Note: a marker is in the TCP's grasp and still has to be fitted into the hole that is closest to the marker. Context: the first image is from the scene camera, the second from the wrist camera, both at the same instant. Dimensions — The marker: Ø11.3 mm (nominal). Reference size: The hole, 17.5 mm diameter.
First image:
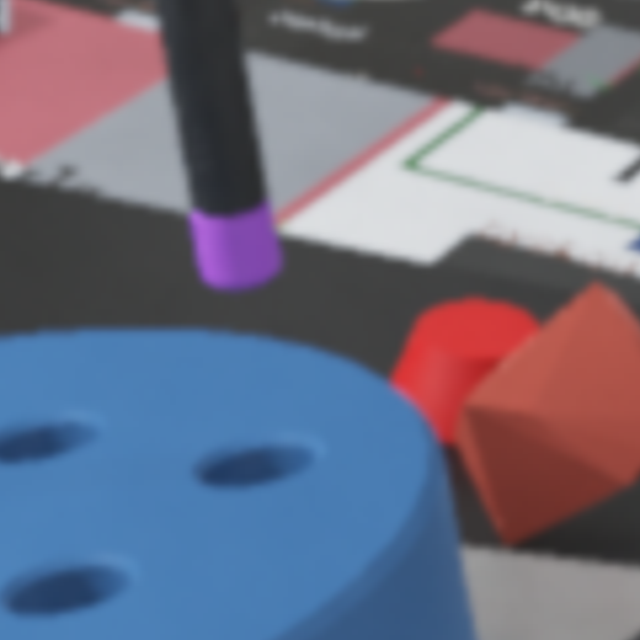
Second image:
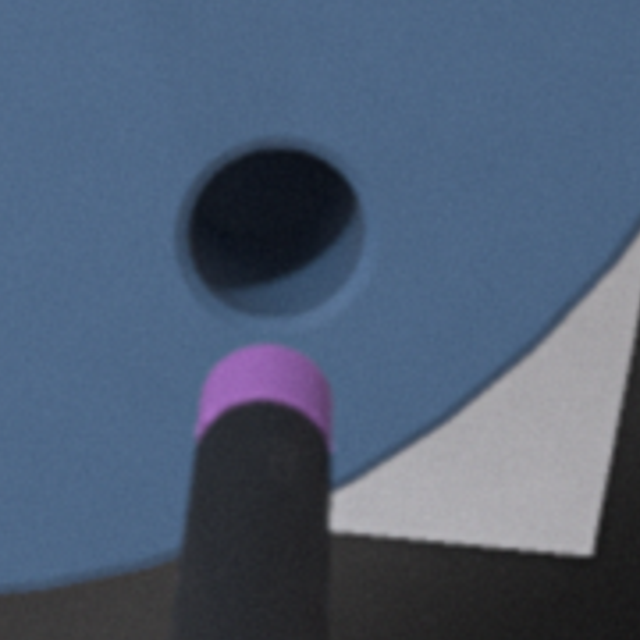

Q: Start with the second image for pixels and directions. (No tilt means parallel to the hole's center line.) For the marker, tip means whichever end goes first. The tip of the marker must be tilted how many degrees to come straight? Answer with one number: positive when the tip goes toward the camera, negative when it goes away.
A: -5°

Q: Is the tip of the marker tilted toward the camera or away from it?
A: toward

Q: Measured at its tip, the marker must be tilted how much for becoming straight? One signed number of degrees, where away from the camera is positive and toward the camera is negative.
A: +5°

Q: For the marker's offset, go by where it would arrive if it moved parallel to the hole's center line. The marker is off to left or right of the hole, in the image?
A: Left

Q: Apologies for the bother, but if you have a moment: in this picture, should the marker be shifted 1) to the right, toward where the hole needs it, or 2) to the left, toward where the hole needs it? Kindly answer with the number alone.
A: 1

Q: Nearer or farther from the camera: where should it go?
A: nearer

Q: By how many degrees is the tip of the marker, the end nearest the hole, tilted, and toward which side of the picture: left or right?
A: 7° to the right
